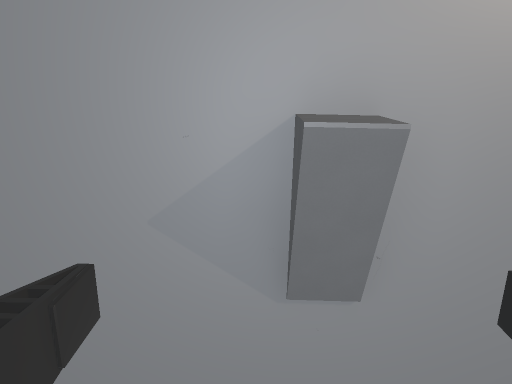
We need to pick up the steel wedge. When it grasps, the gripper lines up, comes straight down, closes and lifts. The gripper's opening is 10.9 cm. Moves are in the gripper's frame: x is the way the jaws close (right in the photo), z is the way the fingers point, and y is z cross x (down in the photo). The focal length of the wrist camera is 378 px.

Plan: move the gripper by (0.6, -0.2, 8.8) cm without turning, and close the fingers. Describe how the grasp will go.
It's held firmly, and lifts cleanly.

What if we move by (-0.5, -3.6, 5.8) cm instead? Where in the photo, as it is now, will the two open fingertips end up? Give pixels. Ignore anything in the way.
(138, 133) and (416, 136)

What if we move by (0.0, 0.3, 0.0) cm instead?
(99, 301) and (499, 308)
